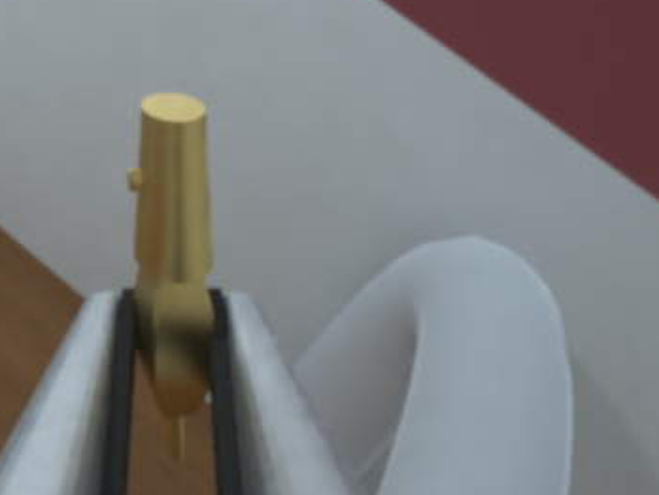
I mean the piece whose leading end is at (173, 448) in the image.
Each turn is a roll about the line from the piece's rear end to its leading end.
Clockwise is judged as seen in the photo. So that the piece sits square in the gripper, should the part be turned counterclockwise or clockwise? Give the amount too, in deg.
15° clockwise
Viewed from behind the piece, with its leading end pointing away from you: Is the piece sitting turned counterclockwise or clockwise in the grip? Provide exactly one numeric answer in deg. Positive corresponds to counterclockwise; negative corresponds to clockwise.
15
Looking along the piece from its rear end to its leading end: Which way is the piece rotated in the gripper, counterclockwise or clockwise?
Counterclockwise
